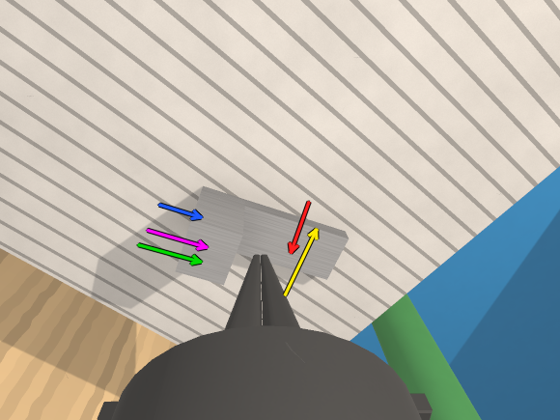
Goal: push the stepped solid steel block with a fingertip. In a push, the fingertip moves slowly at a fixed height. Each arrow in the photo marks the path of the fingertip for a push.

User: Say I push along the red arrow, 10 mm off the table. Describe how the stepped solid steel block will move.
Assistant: It slides, and turns clockwise by about 30° (seen from above).
